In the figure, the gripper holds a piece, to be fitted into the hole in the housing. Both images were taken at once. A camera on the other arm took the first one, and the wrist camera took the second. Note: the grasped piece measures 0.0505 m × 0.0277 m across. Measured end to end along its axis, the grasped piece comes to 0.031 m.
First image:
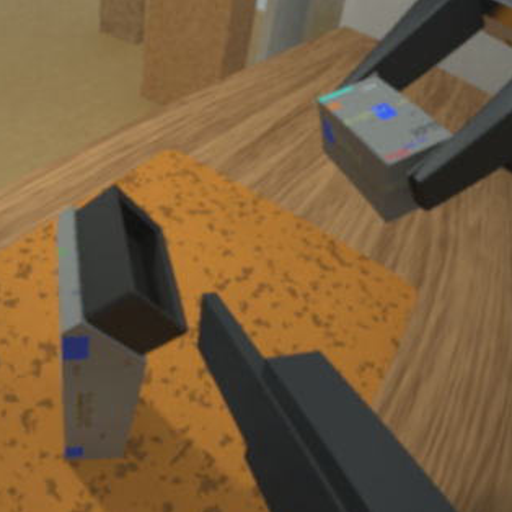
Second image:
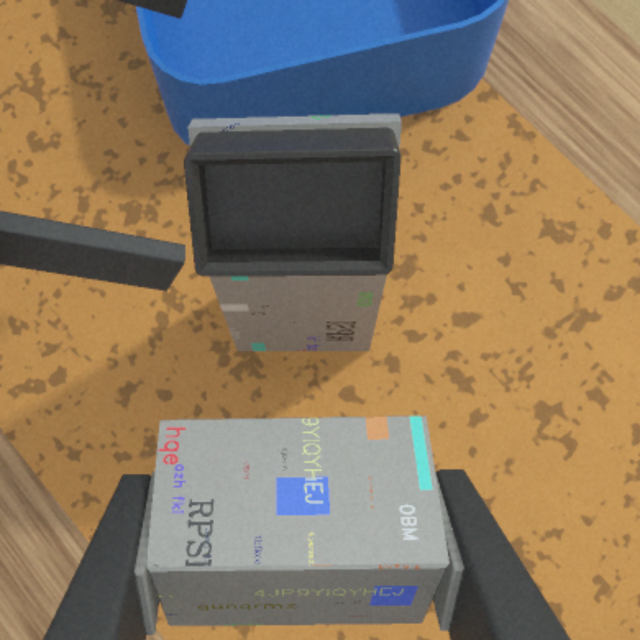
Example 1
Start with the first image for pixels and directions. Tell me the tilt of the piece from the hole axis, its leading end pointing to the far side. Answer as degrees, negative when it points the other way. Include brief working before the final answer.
If it were straight, the piece would be seen about 98° from end-on
It's seen about 113° from end-on
Its rear end leans 113 - 98 = 15° to the far side, so its leading end points to the near side
Final answer: -15

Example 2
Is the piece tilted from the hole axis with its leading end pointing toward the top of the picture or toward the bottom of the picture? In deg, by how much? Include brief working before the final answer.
Leading end at (351,157)
30 mm back along its center line: (410,132)
If it were straight, that would be at (410,116)
The difference has a component of 14.2 px toward the bottom of the picture
At about 2.56 px/mm, that's 14.2 / 2.56 = 5.5 mm
Its rear end leans asin(5.5 / 30) = 11° that way, so its leading end points toward the top of the picture
Final answer: up, 11°

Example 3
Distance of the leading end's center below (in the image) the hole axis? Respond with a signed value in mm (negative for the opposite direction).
+10.9

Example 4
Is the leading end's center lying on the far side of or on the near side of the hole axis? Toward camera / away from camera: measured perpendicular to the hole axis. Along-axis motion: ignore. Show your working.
The first image: leading end at (351,157), hole at (150,254)
The second image: leading end at (291,455), hole at (292,217)
Let g be the gap along the axis, d the offset away from the first image's camera, and s the offset downward in the first image
s ≈ 10.9 mm
In the first image it looks 85.3 mm out along the axis: 0.95 g + 0.33 d - 0.01 s = 85.3
In the second image it looks 5.0 mm across the axis (right is positive): 0.78 d - 0.63 s = 5.0
Solving: g = 84.6 mm, d = 15.2 mm
Final answer: far side

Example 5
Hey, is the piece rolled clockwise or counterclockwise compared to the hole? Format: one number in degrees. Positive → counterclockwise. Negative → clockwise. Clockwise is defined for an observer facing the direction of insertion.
-2
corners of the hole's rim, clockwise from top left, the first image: (119,192), (159,228), (183,322), (138,288)
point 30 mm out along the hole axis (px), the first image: (215,212)
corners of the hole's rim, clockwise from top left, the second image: (197,167), (386,163), (380,263), (206,265)
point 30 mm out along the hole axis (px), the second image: (287,260)
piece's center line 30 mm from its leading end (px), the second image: (295,593)
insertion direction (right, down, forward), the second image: [0.07, -0.61, 0.79]
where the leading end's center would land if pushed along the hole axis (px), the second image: (302,277)
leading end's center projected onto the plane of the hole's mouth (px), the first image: (174,271)
